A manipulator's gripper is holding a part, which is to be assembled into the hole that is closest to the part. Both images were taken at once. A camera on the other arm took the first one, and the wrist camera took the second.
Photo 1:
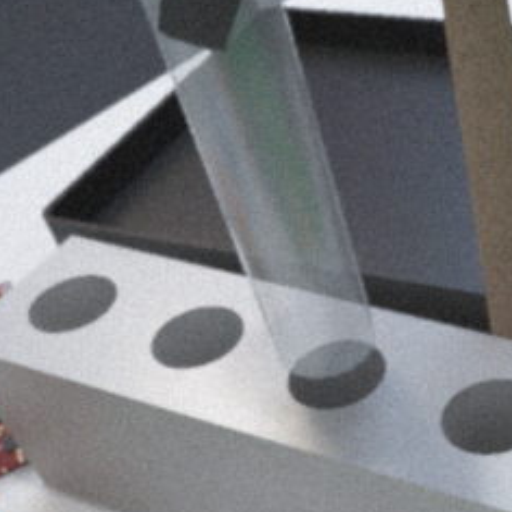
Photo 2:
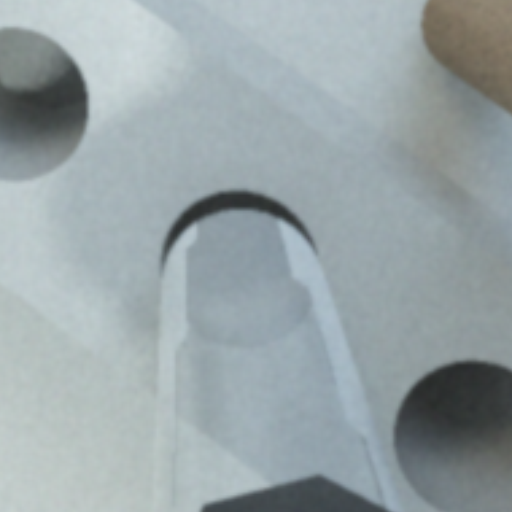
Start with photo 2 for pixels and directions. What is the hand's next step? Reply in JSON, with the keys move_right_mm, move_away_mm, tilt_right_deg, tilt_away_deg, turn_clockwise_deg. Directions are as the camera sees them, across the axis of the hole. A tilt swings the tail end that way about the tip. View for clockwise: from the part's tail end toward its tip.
{"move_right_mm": -0.1, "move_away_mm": 0.2, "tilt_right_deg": 0, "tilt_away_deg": 0, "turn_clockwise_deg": 0}
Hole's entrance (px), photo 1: (336, 373)
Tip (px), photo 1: (328, 346)
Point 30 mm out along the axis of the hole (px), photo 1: (298, 260)
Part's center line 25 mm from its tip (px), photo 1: (295, 248)
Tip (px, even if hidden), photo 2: (242, 287)
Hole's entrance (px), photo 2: (239, 269)
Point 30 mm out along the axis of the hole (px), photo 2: (252, 366)
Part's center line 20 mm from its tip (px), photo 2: (252, 354)
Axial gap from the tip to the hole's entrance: 7.5 mm
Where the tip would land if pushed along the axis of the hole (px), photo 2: (239, 267)
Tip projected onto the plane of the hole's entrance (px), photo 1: (337, 373)
